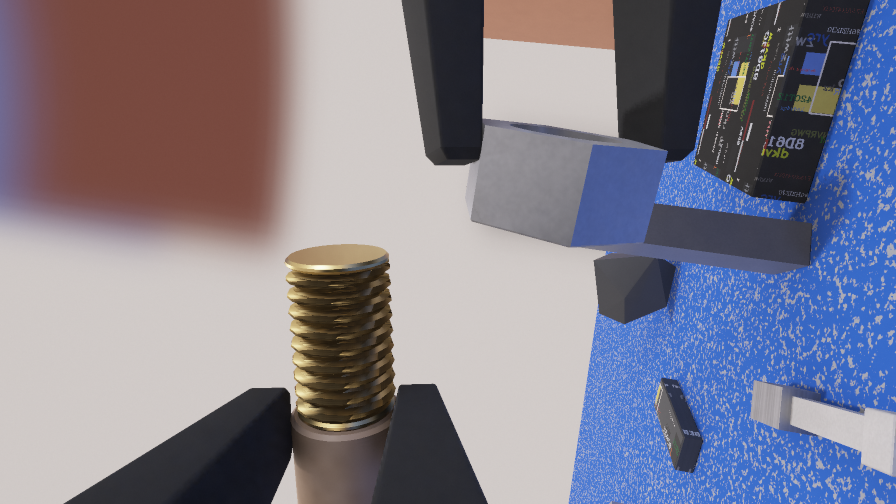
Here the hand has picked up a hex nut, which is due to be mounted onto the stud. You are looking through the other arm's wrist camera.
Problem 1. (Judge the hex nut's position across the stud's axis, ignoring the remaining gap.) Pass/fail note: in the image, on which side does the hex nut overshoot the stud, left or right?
Right
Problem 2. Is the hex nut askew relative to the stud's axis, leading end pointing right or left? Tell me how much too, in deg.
left, 9°
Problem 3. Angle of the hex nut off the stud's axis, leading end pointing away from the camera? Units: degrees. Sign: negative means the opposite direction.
5
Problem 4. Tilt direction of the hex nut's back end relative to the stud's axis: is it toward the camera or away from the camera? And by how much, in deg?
toward, 5°
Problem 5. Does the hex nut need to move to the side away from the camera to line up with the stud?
No
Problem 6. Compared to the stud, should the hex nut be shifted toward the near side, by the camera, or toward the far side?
Toward the near side, 5 mm.
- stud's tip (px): [337, 253]
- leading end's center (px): [547, 220]
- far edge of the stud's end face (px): [346, 244]
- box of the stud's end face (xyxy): [288, 244, 386, 265]
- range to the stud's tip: 8.2 cm
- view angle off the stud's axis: 78°
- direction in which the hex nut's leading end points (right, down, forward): [-0.14, 0.94, 0.30]
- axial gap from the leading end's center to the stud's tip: 4 mm
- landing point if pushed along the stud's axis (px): [546, 244]
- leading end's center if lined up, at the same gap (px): [336, 228]
